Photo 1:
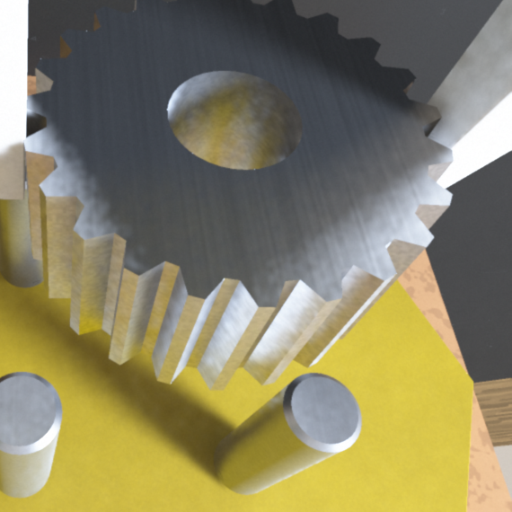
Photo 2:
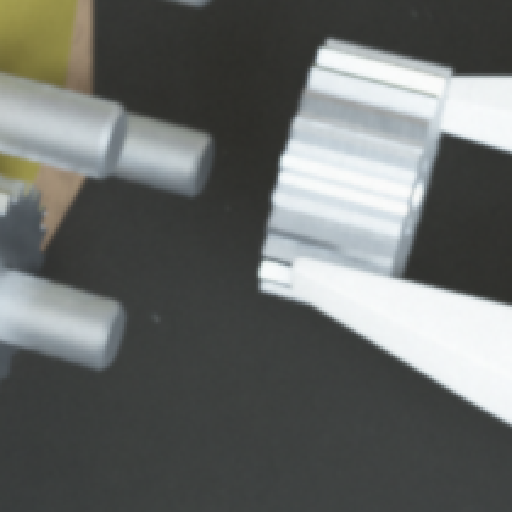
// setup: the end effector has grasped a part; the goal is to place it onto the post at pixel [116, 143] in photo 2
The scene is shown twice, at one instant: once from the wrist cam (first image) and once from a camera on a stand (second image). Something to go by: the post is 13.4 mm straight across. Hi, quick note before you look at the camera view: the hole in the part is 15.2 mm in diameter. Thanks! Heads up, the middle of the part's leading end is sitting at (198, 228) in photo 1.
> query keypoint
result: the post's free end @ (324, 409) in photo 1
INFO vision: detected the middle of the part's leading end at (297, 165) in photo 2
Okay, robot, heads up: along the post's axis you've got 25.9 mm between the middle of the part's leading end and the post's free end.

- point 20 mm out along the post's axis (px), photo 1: (384, 370)
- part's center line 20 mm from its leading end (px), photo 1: (230, 131)
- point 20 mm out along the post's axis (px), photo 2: (225, 172)
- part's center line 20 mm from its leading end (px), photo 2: (404, 193)
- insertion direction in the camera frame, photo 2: [-0.92, -0.26, 0.30]
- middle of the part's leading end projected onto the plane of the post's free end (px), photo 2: (165, 130)
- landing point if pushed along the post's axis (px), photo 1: (162, 303)
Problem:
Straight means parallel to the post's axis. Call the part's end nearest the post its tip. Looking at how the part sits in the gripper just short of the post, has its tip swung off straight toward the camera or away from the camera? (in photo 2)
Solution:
Its tip has swung 4.1° toward the camera.
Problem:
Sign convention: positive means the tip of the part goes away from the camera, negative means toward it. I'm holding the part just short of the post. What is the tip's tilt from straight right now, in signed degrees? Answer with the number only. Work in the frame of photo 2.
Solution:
-4.1
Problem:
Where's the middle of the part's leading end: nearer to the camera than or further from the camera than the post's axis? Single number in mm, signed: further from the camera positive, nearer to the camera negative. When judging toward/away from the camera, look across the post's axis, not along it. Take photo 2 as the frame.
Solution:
31.6
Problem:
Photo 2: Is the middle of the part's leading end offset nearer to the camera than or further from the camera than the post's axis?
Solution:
further
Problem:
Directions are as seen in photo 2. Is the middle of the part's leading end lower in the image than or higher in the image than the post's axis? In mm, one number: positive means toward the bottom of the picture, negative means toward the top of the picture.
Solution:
-4.6
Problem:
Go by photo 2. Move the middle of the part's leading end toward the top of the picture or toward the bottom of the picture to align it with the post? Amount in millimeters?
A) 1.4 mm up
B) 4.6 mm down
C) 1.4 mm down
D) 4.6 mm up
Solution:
B
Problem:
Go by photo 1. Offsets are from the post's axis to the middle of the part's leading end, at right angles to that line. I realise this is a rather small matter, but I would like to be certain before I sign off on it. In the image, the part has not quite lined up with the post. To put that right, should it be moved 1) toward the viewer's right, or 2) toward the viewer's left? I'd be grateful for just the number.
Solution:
1
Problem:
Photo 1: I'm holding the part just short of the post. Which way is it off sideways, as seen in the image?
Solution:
Left.
